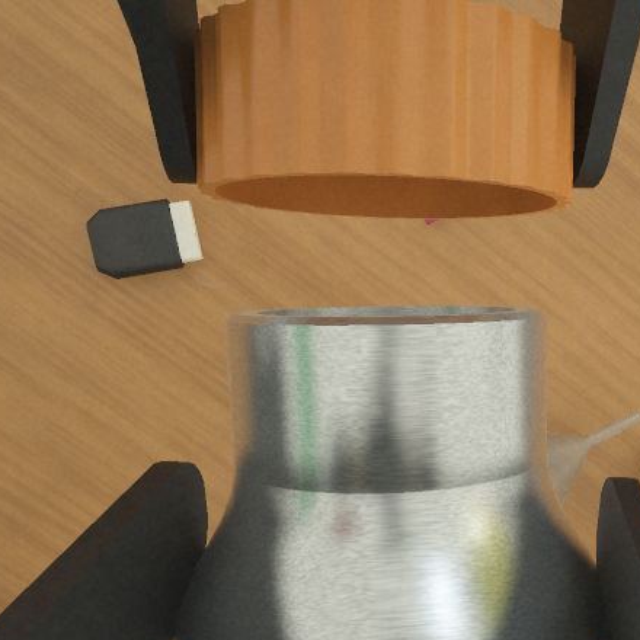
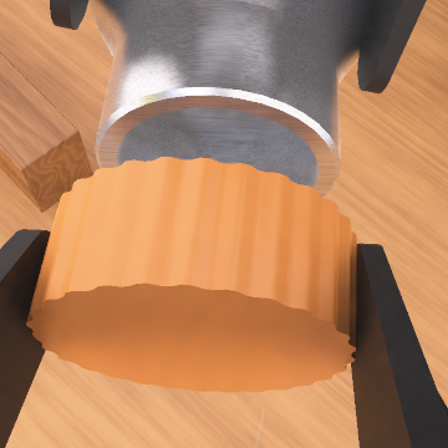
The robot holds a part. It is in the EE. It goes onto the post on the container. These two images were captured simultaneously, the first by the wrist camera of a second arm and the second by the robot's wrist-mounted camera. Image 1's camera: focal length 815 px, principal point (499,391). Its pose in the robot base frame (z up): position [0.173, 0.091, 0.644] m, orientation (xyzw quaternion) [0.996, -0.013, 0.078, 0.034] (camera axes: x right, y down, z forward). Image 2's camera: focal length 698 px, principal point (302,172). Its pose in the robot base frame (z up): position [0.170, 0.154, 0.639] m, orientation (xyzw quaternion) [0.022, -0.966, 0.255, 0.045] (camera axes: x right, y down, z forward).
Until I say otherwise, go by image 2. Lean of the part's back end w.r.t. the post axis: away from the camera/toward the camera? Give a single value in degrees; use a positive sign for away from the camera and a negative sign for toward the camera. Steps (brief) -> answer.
Leading end at (209,238)
10 mm back along its center line: (201,298)
If it were straight, that would be at (203,298)
The difference has a component of 0.6 px away from the camera
At about 2.65 px/mm, that's 0.6 / 2.65 = 0.2 mm
Its back end leans asin(0.2 / 10) = 1° that way, so its leading end points toward the camera
=> +1

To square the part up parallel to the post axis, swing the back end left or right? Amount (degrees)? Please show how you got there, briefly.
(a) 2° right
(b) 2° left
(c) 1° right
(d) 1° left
Leading end at (209,238)
10 mm back along its center line: (201,298)
If it were straight, that would be at (203,298)
The difference has a component of 2.0 px left
At about 6.75 px/mm, that's 2.0 / 6.75 = 0.3 mm
Its back end leans asin(0.3 / 10) = 2° that way, so its leading end points right
=> a

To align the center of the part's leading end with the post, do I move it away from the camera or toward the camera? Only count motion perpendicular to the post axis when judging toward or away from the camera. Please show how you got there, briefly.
Image 2: leading end at (209,238), post at (218,170)
Image 1: leading end at (390,200), post at (389,310)
Let g be the gap along the axis, d the offset away from image 2's camera, and s the offset to the right in image 2
s ≈ -0.5 mm
In image 2 it looks 10.8 mm out along the axis: 0.84 g + 0.55 d = 10.8
In image 1 it looks 13.9 mm out along the axis: 1.0 g + 0.04 d = 13.9
Solving: g = 14.0 mm, d = -1.7 mm
=> Away

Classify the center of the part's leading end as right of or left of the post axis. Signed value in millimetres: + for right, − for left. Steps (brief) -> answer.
Leading end at (209,238), post at (218,170)
Gap along the axis ≈ 14.0 mm
Pushed straight on, it lands at (216,164)
Its miss has a component of 3.0 px left
Scale that way ≈ 5.96 px/mm
Offset = 3.0 / 5.96 = 0.5 mm
=> -0.5
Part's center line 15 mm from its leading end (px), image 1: (390,79)
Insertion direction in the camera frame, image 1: [0.01, 0.99, 0.14]
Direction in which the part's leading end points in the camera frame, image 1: [-0.02, 0.99, 0.11]
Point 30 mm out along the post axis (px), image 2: (202,340)
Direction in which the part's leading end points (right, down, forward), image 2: [0.05, -0.84, 0.54]
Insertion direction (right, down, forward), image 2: [0.01, -0.83, 0.55]
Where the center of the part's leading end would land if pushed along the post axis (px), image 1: (393,310)

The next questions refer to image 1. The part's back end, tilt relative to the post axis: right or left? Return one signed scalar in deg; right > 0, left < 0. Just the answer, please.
+2

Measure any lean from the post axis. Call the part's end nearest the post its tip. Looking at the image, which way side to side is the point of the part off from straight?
Left
